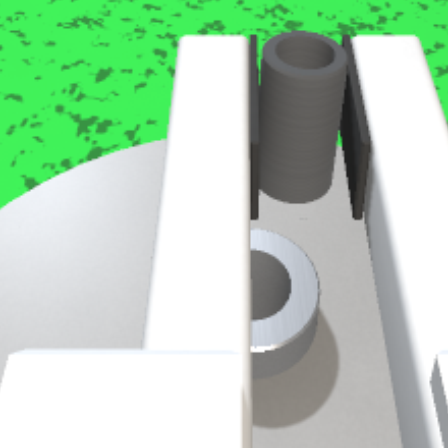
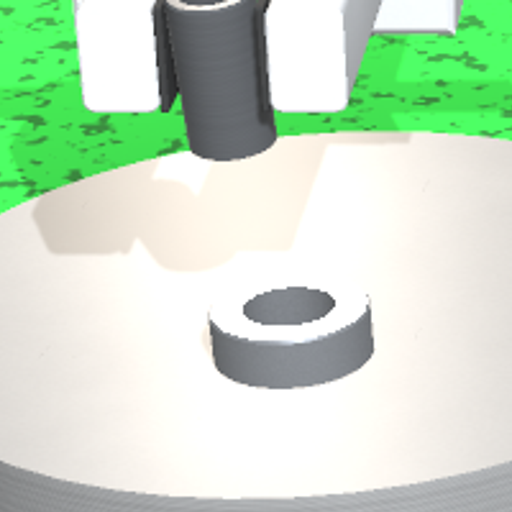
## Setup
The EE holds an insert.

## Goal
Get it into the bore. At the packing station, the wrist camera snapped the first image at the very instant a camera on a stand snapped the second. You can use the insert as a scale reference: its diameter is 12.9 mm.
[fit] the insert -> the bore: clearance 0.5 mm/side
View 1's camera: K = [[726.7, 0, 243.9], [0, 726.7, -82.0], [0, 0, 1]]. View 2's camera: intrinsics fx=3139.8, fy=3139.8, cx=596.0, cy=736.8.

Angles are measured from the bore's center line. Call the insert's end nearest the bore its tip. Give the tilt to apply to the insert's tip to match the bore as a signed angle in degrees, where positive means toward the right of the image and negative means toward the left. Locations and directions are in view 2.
-3°

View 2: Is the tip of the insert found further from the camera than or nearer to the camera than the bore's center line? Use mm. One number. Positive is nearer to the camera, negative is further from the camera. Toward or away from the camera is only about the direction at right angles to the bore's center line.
-1.1

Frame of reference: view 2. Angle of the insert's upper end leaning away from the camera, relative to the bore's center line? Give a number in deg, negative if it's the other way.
-4

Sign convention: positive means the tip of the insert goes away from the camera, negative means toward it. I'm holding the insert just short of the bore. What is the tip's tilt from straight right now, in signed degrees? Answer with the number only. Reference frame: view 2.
4
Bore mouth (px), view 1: (251, 283)
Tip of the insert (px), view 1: (292, 174)
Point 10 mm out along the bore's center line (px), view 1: (253, 243)
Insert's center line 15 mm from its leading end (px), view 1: (300, 96)
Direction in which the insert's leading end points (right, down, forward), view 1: [-0.06, 0.92, 0.38]
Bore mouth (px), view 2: (289, 306)
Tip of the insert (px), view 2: (233, 140)
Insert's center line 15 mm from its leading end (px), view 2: (217, 44)
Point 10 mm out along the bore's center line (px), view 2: (282, 244)
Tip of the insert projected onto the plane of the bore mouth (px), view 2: (251, 307)
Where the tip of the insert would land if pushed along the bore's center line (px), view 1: (283, 284)
